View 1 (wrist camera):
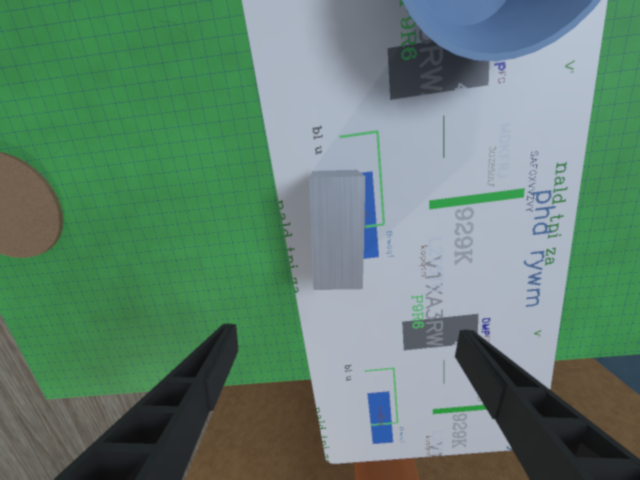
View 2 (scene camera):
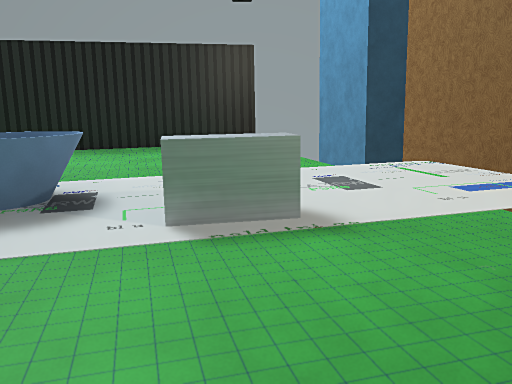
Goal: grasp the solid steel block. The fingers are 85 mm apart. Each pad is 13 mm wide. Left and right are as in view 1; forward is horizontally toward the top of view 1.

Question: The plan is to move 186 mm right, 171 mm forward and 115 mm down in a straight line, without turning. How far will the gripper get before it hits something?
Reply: About 204 mm
